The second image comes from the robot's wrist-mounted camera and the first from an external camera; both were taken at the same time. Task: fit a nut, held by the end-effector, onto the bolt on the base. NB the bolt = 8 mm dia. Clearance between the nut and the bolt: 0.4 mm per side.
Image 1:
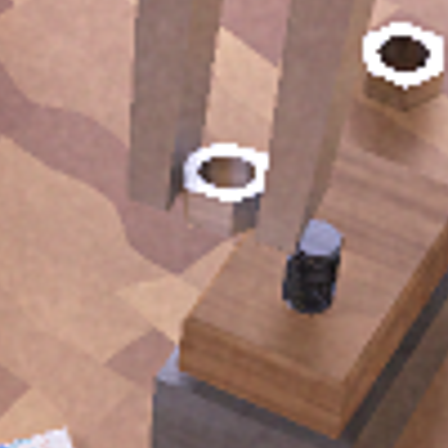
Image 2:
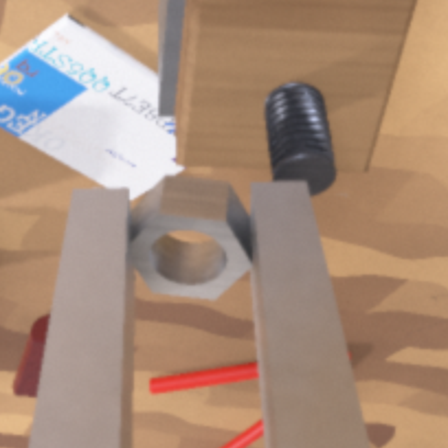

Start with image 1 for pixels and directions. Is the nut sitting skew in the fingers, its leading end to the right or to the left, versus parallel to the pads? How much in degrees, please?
6° right
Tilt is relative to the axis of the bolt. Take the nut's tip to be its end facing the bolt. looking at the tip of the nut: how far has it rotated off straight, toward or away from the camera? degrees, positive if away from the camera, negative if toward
-8°
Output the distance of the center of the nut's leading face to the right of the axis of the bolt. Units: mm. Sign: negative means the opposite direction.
-13.8
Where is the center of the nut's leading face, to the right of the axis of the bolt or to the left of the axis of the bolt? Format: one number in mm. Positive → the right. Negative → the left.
-13.8
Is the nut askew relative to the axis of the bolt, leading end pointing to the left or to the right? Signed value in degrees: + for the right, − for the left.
5
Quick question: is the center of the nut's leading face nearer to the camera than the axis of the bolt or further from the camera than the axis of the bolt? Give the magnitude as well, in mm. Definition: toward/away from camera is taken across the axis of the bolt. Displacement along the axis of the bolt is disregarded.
0.4 mm further
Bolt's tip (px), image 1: (316, 237)
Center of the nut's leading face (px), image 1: (226, 208)
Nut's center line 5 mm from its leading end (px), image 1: (227, 181)
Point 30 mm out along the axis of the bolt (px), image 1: (339, 92)
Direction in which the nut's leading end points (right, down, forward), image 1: [0.03, 0.85, 0.52]
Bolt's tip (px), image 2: (304, 177)
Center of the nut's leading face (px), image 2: (192, 216)
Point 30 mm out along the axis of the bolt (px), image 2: (338, 409)
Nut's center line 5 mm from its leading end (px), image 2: (189, 246)
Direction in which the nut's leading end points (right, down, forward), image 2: [0.07, -0.58, 0.81]
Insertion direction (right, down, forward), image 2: [-0.04, -0.67, 0.75]
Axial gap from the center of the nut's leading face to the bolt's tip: 2.8 mm
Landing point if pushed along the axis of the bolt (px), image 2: (192, 197)
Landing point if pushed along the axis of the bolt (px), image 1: (224, 221)
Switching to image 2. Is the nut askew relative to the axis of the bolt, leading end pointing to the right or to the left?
Right
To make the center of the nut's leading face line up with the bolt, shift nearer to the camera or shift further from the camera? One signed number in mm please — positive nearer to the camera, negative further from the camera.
1.9
